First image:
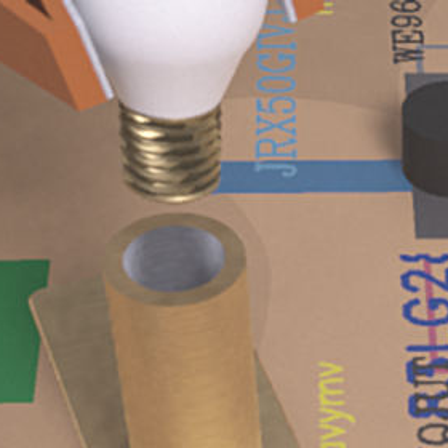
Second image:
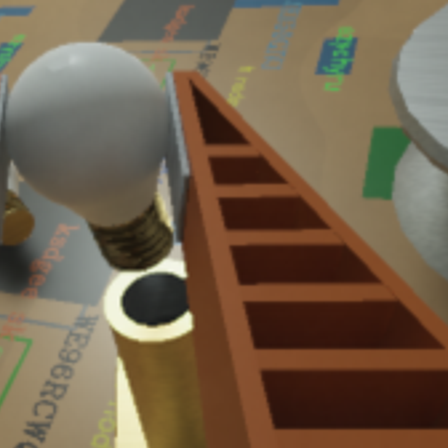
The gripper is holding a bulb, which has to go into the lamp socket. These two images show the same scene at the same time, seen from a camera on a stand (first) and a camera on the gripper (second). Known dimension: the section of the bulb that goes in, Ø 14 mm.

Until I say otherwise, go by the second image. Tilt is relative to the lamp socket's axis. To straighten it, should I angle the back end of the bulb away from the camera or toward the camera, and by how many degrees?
Away from the camera, 5 degrees
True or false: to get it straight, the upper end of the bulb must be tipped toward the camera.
False
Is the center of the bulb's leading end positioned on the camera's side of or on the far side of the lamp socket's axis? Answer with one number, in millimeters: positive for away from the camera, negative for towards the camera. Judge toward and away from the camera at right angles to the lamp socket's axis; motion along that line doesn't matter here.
+0.2
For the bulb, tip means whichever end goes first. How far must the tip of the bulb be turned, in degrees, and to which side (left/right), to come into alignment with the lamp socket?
7 degrees, left
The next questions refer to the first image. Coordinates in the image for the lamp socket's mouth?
[174, 258]
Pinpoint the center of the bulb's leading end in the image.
[171, 179]
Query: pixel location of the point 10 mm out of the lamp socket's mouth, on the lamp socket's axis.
[168, 206]
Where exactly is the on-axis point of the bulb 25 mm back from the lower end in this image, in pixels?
[168, 19]
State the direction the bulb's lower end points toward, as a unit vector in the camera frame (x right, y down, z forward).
[-0.14, 0.76, 0.63]
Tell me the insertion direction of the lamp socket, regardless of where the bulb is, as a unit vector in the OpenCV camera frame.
[-0.09, 0.67, 0.74]
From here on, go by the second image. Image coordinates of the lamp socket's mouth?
[156, 298]
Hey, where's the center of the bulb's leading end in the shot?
[139, 245]
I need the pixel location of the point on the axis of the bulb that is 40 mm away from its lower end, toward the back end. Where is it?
[65, 77]
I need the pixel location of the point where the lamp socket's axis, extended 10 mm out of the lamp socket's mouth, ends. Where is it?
[148, 262]
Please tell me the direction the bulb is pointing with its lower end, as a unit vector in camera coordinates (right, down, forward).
[0.34, 0.66, 0.67]
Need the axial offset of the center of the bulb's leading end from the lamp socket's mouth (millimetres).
14.7 mm
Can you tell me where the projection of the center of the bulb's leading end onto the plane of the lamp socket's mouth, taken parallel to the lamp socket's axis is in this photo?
[151, 298]
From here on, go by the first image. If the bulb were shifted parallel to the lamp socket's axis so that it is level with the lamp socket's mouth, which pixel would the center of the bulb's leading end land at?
[180, 257]
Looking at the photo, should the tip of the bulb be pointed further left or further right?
It should be pointed further right.
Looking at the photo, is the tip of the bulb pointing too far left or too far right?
It's pointing too far left.
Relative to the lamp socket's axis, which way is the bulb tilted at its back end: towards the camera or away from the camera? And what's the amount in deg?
Away, 7°
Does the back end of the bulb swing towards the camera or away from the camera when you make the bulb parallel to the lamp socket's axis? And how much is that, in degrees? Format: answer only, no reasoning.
Towards, 7°
